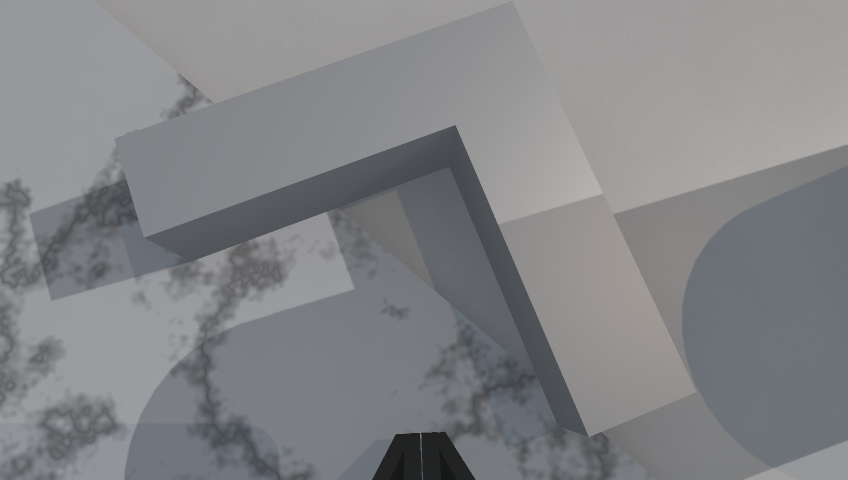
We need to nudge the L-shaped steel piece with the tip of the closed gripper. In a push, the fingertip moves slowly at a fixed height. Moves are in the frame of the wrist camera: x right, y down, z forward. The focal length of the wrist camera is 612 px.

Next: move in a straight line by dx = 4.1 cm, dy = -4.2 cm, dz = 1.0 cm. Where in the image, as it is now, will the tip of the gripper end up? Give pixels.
(636, 210)

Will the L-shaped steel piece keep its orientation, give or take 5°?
No

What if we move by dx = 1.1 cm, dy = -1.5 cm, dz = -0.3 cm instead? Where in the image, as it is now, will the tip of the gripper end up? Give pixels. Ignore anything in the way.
(486, 366)
